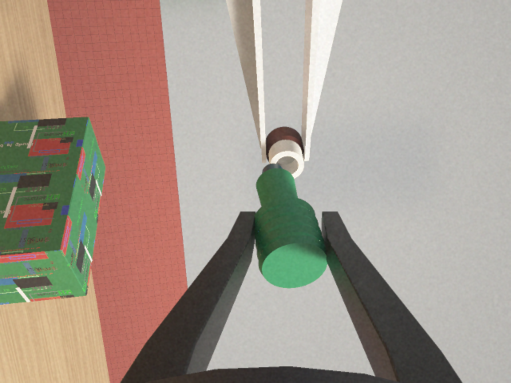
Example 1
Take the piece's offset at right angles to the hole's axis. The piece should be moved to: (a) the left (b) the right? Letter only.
b
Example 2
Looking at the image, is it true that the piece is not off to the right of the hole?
Yes
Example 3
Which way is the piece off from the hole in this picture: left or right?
left
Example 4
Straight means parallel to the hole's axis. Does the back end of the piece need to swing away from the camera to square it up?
No
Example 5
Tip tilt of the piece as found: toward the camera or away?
As found, the tip is tilted 2° toward the camera.
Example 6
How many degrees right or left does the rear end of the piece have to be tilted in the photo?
5° left.
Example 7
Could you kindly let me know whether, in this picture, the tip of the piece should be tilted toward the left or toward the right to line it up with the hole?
The tip should be tilted toward the right.
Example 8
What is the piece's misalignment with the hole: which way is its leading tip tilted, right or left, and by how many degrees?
Left, 5 degrees
